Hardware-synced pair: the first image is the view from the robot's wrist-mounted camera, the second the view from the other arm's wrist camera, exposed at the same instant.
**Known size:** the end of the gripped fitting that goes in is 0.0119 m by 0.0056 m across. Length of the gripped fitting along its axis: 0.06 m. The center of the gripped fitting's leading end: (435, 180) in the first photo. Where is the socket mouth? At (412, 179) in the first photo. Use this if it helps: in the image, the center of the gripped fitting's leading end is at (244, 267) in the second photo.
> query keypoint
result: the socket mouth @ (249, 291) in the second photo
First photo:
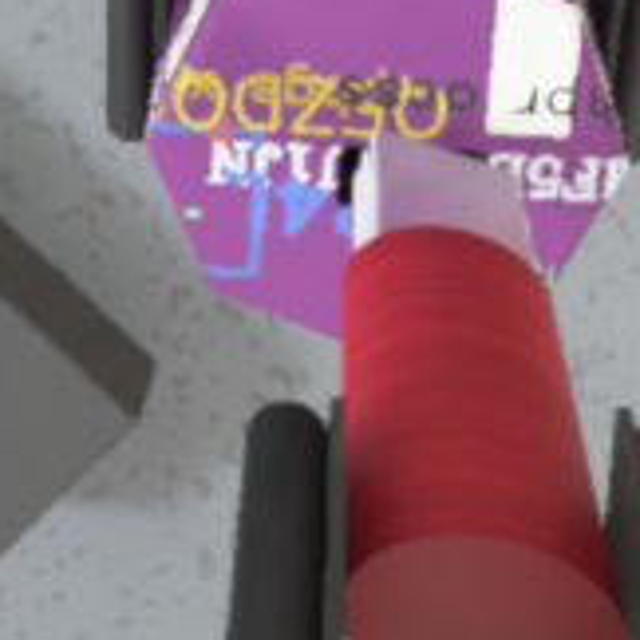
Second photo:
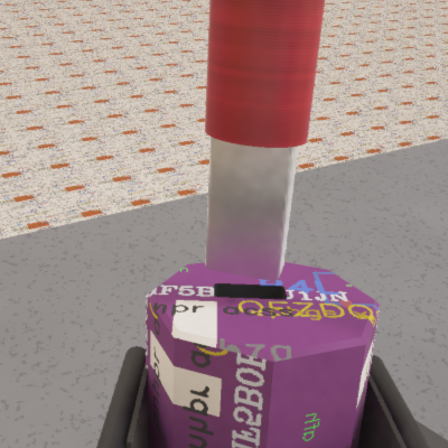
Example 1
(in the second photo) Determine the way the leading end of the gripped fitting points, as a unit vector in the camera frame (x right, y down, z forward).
[-0.04, 0.87, 0.48]
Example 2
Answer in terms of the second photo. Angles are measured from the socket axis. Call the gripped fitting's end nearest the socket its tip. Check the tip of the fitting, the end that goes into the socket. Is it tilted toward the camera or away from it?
Away from it
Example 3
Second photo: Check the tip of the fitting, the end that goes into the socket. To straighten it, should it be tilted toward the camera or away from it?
Toward the camera
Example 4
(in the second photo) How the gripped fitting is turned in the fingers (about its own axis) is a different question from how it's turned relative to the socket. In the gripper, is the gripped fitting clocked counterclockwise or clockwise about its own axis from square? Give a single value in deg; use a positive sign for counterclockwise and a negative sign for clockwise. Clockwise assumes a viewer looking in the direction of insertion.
-16
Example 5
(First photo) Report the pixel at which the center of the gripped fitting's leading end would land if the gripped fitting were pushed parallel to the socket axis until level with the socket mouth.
(432, 146)
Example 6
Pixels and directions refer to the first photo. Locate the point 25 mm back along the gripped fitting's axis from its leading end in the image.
(450, 320)
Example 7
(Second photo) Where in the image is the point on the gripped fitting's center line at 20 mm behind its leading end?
(254, 146)
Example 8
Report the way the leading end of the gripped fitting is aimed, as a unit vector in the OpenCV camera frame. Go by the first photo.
[0.00, -0.33, 0.95]
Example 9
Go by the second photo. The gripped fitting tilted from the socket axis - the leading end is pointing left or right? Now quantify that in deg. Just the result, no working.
Left, 1°
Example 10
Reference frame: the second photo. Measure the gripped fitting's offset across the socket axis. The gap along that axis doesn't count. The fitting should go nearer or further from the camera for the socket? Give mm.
Further, 3.2 mm.
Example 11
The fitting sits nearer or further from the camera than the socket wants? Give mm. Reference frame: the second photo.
Nearer, 3.2 mm.
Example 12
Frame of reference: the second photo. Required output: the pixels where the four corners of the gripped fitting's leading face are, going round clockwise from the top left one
(215, 253), (282, 265), (276, 282), (205, 269)
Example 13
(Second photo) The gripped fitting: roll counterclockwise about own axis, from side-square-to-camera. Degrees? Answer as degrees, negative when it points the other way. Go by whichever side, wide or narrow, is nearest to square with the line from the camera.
-11
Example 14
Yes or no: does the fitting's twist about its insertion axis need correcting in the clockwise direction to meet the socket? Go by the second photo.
No
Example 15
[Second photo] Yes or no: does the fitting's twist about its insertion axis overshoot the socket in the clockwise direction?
Yes
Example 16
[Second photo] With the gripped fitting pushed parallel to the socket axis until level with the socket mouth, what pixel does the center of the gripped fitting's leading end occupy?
(242, 298)
